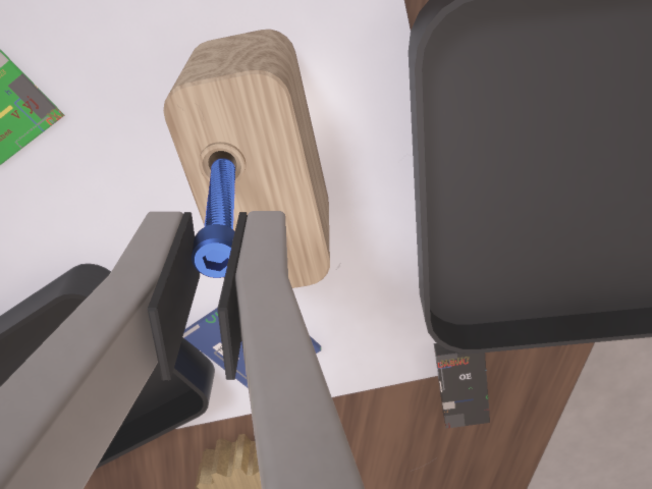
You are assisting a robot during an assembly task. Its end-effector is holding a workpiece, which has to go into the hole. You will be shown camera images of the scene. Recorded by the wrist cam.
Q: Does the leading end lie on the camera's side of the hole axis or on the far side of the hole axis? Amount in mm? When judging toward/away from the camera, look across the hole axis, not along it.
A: 0.4 mm to the camera's side
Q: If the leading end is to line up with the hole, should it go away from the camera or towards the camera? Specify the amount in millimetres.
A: 0.4 mm away
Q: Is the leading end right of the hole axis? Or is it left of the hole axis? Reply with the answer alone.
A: right
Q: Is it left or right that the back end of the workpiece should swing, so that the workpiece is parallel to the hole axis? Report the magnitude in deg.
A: 5° left
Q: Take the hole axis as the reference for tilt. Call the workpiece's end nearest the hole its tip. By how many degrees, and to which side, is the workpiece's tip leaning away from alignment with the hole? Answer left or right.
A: 5 degrees, left
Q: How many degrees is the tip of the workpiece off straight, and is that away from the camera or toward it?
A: 2°, away from the camera
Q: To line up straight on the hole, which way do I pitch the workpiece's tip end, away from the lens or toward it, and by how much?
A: Toward the lens, 2°
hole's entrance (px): [221, 166]
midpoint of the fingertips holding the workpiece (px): [219, 244]
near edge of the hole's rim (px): [225, 153]
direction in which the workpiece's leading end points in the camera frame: [-0.10, -0.56, 0.82]
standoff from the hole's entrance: 2.2 mm
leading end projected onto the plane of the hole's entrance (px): [224, 165]
